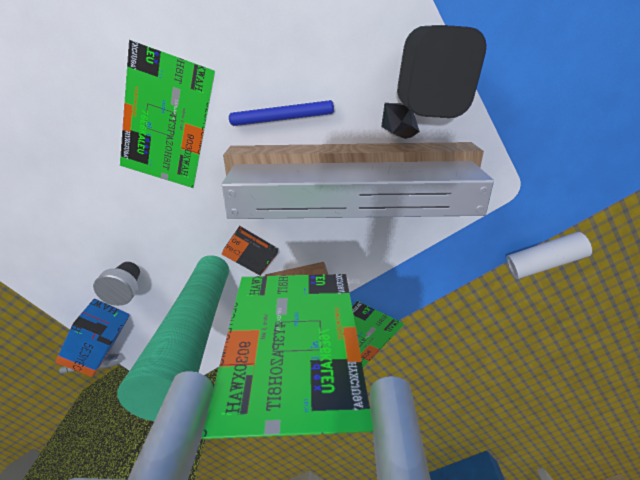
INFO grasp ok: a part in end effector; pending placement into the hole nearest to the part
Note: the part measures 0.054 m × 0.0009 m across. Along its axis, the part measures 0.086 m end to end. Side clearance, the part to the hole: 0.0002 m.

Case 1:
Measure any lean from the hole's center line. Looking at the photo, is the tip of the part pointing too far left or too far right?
It's pointing too far left.

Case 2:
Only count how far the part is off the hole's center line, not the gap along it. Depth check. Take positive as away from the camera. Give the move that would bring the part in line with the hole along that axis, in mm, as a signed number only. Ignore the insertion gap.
-17

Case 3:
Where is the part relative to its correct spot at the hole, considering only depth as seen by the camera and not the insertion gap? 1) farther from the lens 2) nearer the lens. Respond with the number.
1

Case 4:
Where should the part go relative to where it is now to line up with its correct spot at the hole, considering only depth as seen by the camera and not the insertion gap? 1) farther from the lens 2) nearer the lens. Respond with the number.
2
